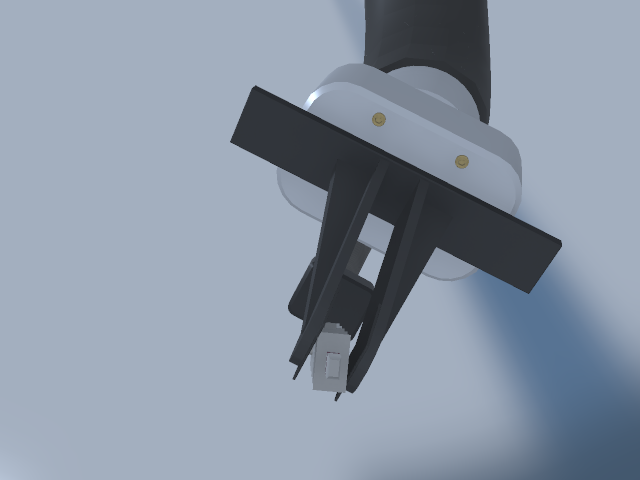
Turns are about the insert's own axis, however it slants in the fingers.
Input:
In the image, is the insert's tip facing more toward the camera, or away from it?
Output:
toward
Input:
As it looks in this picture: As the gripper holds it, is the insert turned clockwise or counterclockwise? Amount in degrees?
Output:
counterclockwise, 21°
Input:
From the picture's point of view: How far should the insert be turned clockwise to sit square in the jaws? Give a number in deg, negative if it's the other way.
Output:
21
